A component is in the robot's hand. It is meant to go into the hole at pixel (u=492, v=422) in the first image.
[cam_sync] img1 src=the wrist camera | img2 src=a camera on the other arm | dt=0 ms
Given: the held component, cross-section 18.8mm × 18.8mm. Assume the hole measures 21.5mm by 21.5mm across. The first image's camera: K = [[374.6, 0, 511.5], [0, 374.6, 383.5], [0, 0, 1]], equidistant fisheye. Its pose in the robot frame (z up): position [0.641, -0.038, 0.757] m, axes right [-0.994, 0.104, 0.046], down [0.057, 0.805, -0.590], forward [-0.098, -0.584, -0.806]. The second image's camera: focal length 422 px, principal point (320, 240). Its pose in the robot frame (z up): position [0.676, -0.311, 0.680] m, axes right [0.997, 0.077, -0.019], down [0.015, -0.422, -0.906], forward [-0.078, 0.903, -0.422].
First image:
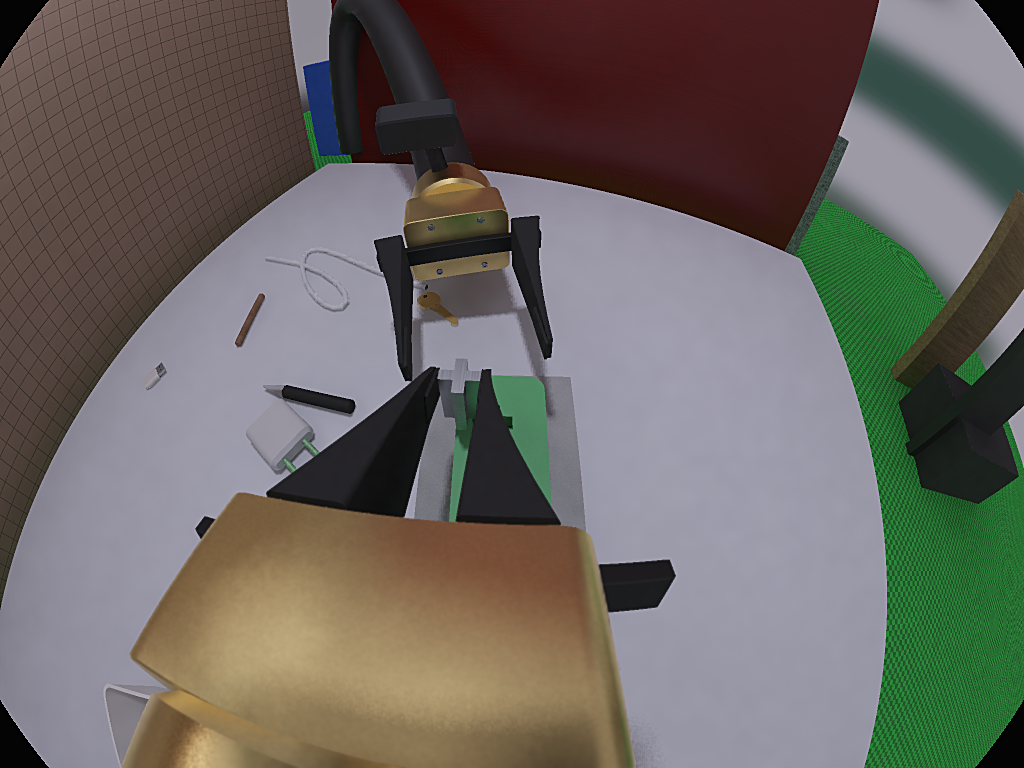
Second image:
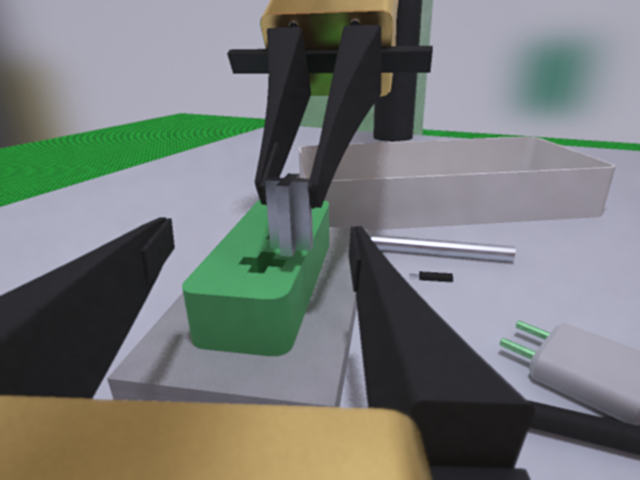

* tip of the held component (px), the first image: (463, 413)
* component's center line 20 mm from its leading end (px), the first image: (461, 391)
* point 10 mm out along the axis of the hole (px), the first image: (492, 412)
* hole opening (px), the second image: (262, 261)
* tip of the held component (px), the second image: (291, 247)
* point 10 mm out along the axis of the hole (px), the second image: (260, 242)
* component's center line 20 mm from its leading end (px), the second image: (289, 205)
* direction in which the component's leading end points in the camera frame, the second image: [0.02, 0.91, 0.42]
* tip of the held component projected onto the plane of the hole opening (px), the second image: (292, 263)
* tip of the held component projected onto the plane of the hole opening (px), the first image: (464, 422)

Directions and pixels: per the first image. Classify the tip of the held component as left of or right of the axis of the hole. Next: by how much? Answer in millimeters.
14 mm left

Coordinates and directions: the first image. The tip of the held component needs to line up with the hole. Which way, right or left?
right

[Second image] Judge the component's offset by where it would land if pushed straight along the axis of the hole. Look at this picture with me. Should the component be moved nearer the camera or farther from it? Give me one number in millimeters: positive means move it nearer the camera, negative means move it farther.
-4 mm

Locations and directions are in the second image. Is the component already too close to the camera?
Yes
